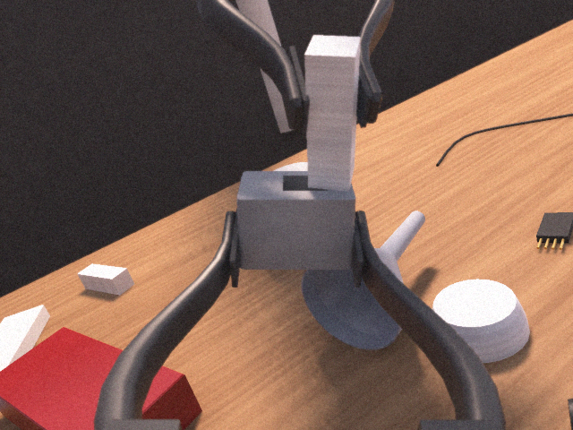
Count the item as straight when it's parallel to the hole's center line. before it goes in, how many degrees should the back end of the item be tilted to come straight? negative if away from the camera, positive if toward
-16°
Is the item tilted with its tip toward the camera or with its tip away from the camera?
It's tilted 16° with its tip away from the camera.
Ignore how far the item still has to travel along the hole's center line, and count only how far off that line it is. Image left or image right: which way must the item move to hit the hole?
Image left
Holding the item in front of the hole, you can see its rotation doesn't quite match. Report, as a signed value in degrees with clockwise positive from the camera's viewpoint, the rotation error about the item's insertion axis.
+13 degrees
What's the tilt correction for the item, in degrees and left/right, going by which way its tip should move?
2° left
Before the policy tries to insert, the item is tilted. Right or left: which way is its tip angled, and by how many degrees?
Right, 2 degrees
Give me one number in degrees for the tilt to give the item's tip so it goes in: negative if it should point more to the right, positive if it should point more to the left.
+2°
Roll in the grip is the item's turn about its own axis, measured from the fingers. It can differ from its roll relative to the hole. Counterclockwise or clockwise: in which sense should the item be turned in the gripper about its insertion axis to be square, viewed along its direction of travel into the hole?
Counterclockwise
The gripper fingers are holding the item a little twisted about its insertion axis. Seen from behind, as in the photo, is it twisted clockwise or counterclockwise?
Clockwise
